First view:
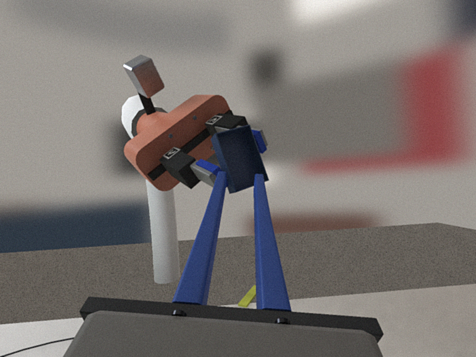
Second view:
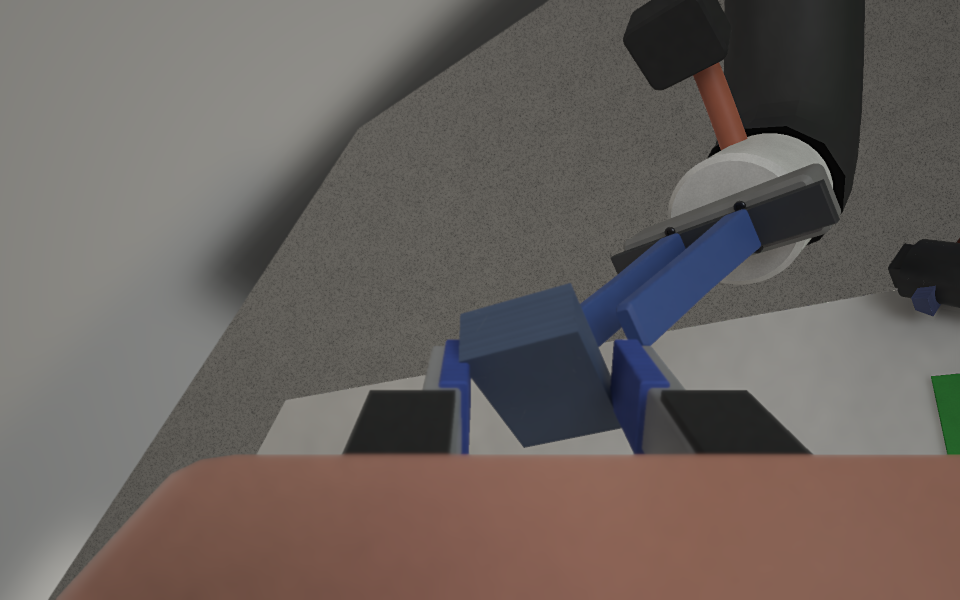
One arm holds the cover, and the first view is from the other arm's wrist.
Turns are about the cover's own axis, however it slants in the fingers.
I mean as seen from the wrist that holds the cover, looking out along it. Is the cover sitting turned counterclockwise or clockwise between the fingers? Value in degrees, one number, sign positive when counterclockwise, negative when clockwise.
23
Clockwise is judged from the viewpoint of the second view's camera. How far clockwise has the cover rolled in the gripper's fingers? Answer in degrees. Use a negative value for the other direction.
-23
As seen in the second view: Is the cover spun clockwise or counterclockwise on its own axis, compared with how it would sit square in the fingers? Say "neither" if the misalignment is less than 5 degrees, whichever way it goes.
counterclockwise
